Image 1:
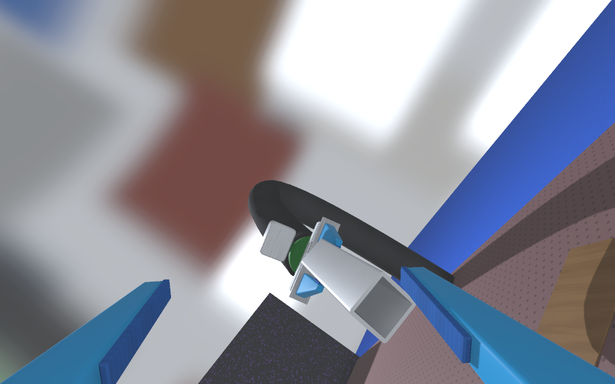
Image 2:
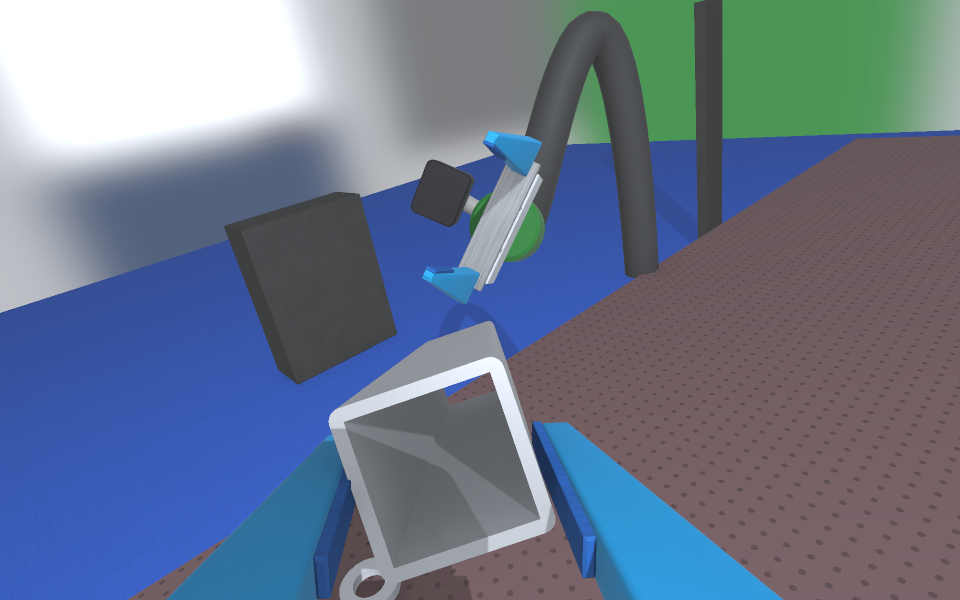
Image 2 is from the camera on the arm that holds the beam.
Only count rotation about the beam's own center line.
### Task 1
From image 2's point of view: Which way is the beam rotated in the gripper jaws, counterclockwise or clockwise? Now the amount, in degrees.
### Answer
counterclockwise, 17°
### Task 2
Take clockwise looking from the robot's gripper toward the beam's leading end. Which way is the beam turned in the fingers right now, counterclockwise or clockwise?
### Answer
counterclockwise
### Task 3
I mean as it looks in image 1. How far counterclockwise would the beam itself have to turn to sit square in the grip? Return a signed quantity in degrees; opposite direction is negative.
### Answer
17
